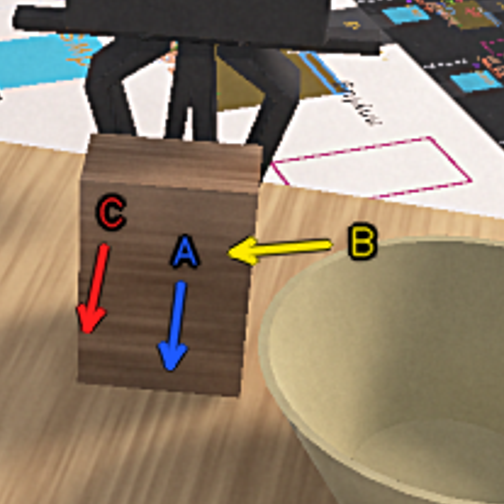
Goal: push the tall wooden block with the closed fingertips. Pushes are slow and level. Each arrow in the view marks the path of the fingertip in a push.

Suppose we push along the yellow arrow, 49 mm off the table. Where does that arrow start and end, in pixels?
From (327, 244) to (233, 252)

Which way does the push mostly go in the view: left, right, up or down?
left

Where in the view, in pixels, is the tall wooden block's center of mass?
(167, 268)

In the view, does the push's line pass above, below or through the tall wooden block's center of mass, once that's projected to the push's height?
Through it

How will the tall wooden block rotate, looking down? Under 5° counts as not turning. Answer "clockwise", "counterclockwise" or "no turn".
no turn
